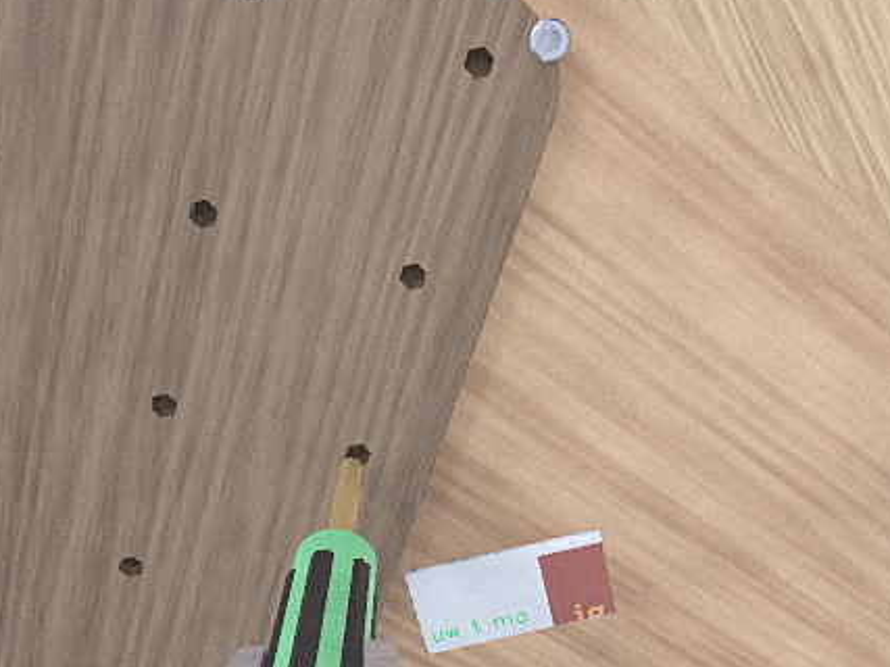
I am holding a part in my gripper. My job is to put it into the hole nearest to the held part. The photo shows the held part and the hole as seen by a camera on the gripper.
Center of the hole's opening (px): (357, 455)
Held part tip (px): (351, 466)
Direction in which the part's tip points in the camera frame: [-0.06, -0.41, 0.91]
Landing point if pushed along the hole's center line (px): (351, 463)
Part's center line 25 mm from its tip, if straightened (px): (341, 535)

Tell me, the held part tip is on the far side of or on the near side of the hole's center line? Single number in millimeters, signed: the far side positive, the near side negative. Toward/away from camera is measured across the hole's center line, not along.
2.2

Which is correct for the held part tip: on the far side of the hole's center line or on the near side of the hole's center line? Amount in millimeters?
Far side, 2.2 mm

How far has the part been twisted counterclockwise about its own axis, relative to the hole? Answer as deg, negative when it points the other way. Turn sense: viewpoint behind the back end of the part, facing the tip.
19.8

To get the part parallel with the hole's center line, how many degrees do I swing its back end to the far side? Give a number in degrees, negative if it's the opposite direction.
0.8

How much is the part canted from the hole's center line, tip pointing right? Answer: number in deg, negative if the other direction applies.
0.5
